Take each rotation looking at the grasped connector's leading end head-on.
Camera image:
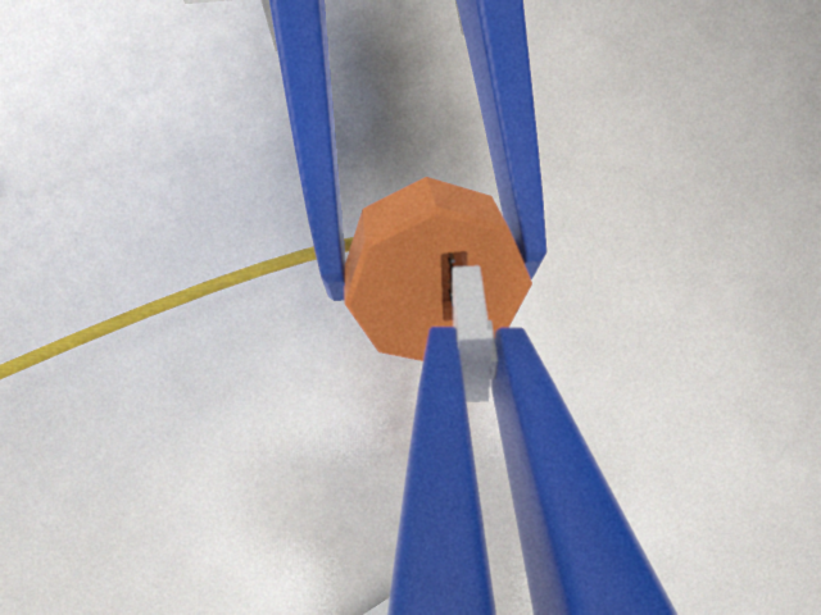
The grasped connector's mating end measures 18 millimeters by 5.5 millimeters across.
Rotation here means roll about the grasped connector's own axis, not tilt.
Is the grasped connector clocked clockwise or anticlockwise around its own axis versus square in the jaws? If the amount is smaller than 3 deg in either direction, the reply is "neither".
Clockwise
